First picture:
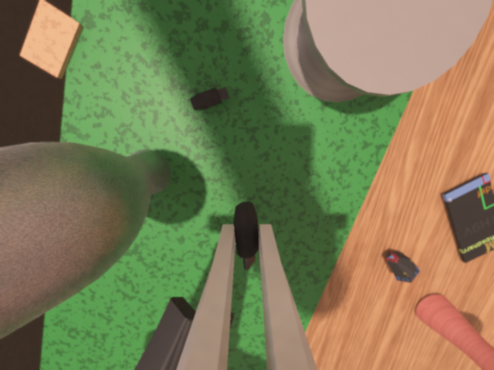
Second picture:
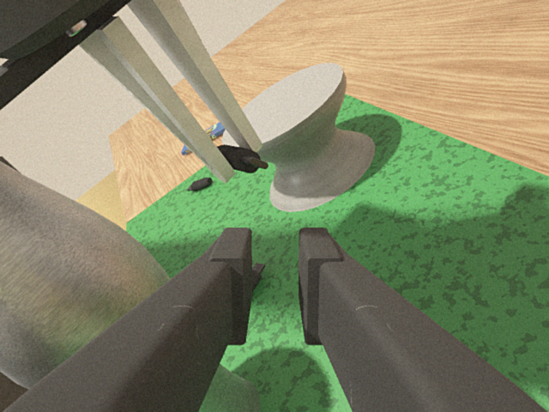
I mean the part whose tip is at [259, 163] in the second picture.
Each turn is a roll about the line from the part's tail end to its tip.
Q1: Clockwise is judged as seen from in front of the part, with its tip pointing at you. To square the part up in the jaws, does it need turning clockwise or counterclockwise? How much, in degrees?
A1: Clockwise, 28°
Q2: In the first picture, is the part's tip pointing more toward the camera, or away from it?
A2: Away
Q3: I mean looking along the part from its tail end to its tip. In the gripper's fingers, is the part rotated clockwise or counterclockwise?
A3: Clockwise
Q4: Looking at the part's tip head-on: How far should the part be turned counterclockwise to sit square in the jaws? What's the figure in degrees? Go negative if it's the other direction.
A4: -28
